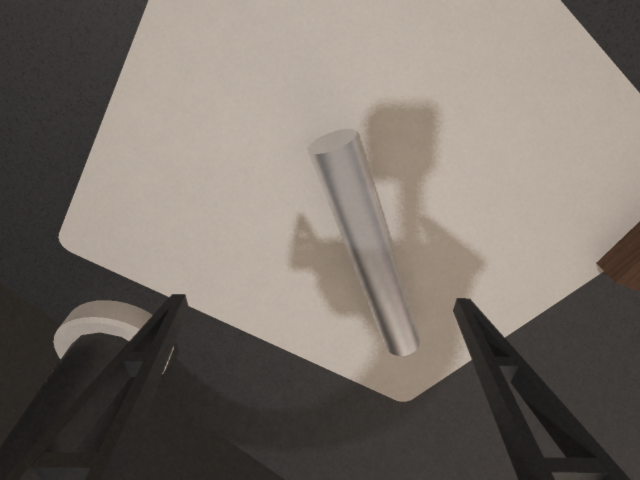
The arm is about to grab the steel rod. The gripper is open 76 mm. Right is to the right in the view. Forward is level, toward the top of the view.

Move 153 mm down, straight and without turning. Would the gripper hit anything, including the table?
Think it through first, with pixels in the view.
Path of the gripper's tip: [321, 302] to [320, 129]
Height above the table: 140 mm to -13 mm
After 141 mm, a finger hits the table at [383, 141].
Answer: Yes.
